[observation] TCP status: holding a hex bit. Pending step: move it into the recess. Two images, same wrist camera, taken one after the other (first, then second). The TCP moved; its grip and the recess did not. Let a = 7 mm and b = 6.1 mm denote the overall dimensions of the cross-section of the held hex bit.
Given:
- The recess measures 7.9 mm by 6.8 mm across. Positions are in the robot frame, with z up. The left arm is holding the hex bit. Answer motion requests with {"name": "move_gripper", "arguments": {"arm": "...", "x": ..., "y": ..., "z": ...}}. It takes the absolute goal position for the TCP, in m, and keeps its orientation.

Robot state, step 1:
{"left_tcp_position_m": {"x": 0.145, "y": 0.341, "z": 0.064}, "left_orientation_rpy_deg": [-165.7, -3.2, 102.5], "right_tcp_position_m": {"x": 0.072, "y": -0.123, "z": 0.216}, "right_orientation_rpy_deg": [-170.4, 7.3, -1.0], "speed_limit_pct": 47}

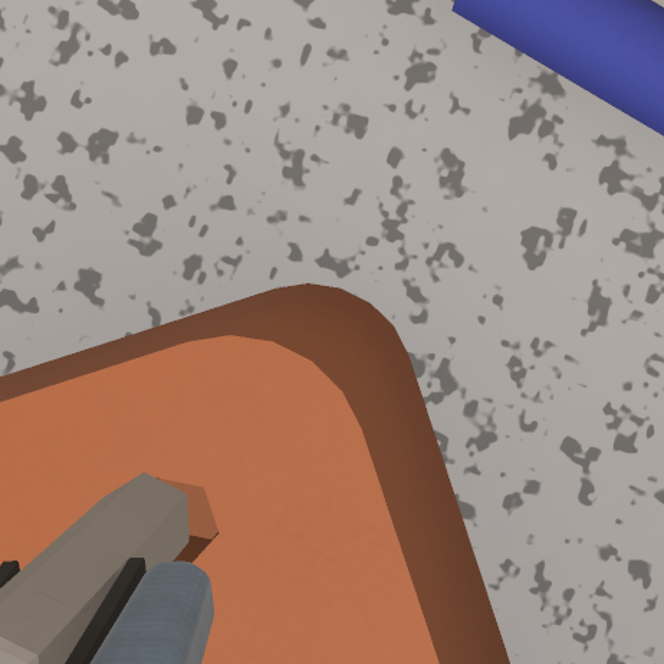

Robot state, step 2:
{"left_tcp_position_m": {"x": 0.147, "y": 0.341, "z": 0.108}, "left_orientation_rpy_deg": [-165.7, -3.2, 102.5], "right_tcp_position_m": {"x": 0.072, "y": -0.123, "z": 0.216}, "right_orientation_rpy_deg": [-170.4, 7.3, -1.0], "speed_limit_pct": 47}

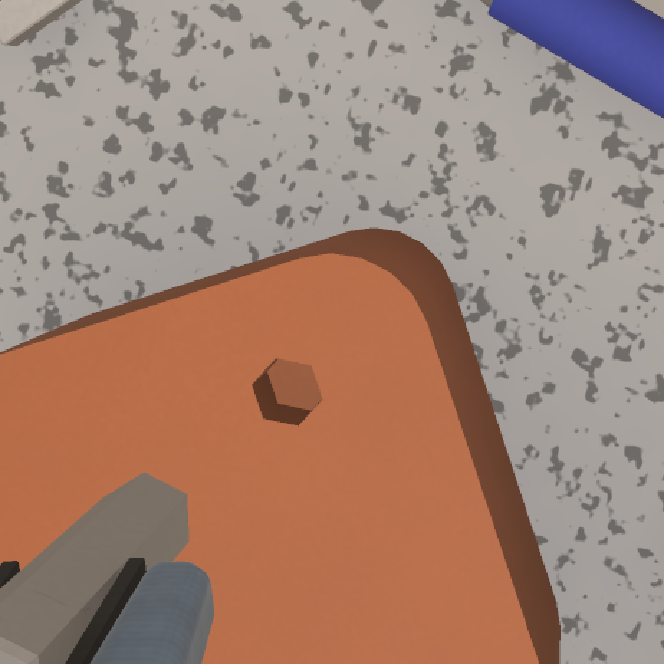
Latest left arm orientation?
[-165.7, -3.2, 102.5]

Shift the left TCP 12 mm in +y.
{"name": "move_gripper", "arguments": {"arm": "left", "x": 0.147, "y": 0.353, "z": 0.108}}
